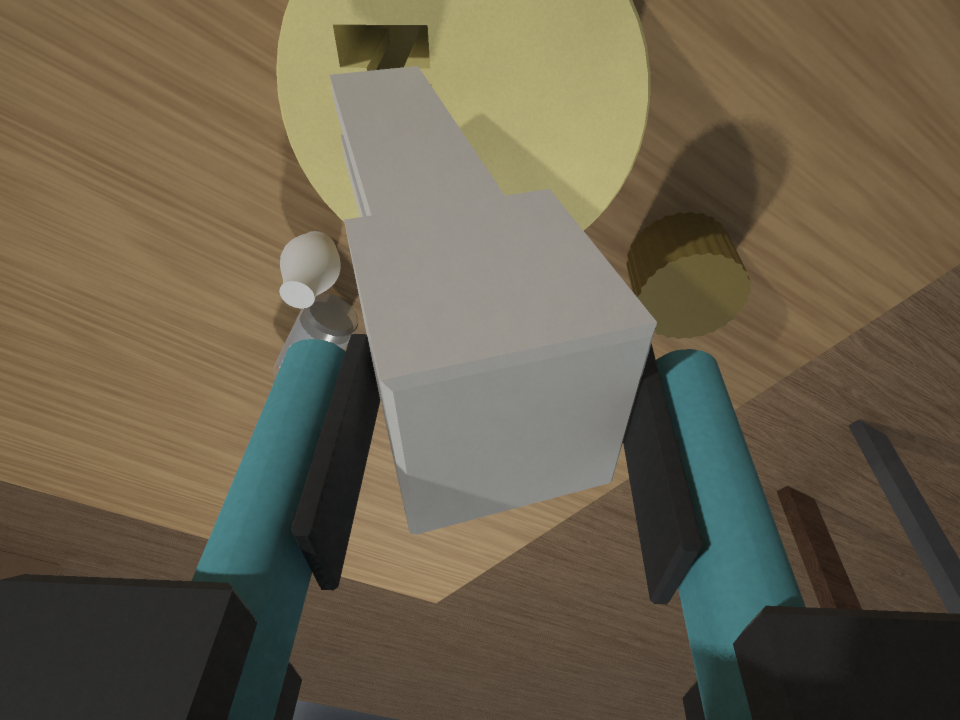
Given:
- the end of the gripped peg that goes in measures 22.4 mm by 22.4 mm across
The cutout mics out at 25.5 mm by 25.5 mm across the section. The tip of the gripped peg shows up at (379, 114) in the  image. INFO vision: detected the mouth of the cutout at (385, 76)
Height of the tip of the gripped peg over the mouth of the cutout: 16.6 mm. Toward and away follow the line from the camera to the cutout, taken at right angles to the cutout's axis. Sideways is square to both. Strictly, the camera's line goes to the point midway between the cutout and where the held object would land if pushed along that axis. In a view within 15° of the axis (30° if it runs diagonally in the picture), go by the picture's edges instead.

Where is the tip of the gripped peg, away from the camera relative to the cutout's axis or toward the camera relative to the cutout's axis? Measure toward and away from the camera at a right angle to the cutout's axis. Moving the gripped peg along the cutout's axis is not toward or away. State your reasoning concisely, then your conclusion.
Tip at (379, 114), cutout at (385, 76)
Gap along the axis ≈ 16.6 mm
Pushed straight in, it lands at (389, 91)
Its miss has a component of 11.7 px away from the camera
Scale that way ≈ 3.47 px/mm
Offset = 11.7 / 3.47 = 3.4 mm
Final answer: away
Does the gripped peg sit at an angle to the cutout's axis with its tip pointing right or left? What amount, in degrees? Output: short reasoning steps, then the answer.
Tip at (379, 114)
50 mm back along its center line: (418, 203)
If it were straight, that would be at (337, 211)
The difference has a component of 68.6 px right
At about 5.08 px/mm, that's 68.6 / 5.08 = 13.5 mm
Its back end leans asin(13.5 / 50) = 16° that way, so its tip points left
Final answer: left, 16 degrees
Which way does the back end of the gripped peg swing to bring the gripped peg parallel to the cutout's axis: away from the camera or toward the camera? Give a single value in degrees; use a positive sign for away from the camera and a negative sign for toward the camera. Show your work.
Tip at (379, 114)
50 mm back along its center line: (418, 203)
If it were straight, that would be at (337, 211)
The difference has a component of 37.5 px toward the camera
At about 4.21 px/mm, that's 37.5 / 4.21 = 8.9 mm
Its back end leans asin(8.9 / 50) = 10° that way, so its tip points away from the camera
Final answer: 10
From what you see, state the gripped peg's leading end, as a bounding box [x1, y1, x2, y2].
[333, 69, 420, 156]
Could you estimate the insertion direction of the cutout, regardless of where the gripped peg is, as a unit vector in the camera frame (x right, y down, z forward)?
[0.04, -0.71, 0.71]
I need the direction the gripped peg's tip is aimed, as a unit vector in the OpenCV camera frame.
[-0.28, -0.67, 0.69]
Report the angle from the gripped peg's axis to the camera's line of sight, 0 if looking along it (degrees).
21 degrees
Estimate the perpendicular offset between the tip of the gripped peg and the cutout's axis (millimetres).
4.3 mm
